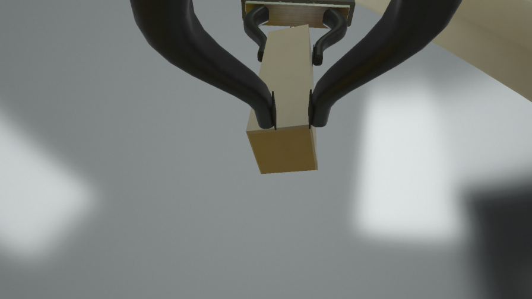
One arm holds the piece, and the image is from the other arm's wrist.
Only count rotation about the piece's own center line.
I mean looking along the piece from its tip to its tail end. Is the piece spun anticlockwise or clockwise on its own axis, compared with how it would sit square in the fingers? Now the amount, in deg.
13° anticlockwise
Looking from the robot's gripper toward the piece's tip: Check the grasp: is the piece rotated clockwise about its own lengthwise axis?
Yes
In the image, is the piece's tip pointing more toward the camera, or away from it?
Toward
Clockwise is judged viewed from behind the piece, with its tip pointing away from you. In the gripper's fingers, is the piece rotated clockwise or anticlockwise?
Clockwise
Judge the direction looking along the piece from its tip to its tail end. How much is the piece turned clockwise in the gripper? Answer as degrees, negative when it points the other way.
-13
